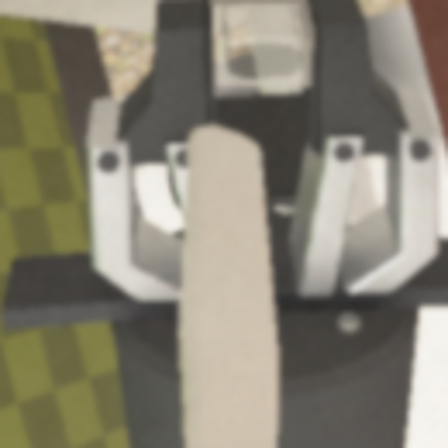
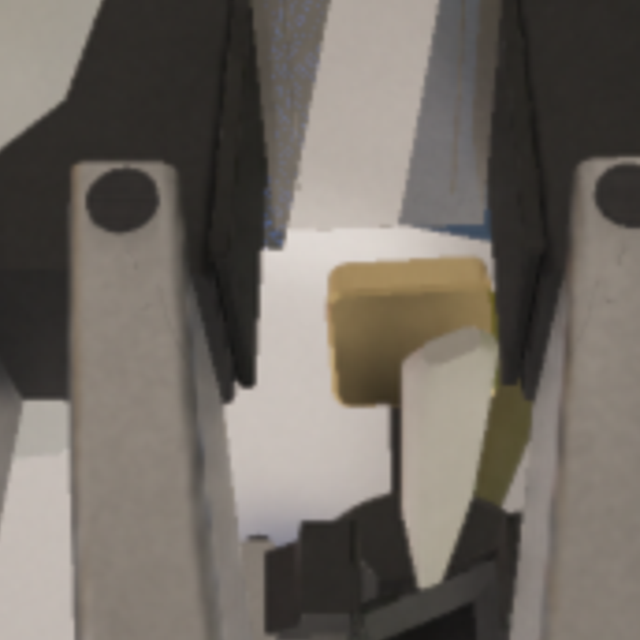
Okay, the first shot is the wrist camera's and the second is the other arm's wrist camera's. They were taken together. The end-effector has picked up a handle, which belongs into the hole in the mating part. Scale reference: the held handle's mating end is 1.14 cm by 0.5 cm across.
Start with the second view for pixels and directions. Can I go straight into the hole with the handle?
No. Tilt the handle's rear end 12° nearer to the camera, pivoting on its leading end. Twist it 21° anticlockwise, as seen from its rear end. Shift the handle 7.7 mm to the left and 4.1 mm nearer to the camera. Then push it straight in.
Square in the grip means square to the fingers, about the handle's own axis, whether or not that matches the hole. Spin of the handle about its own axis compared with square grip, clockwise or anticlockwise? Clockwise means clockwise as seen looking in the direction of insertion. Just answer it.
Clockwise
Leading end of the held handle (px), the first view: (224, 138)
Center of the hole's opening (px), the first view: (263, 61)
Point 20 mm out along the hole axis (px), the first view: (270, 120)
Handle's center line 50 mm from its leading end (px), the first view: (227, 294)
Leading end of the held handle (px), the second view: (451, 346)
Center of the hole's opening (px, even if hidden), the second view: (376, 181)
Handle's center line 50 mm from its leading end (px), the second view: (439, 479)
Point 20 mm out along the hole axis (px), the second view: (378, 318)
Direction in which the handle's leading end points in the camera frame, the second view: [-0.01, -0.59, -0.81]
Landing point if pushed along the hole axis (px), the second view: (463, 150)
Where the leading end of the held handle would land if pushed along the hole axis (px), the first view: (219, 45)
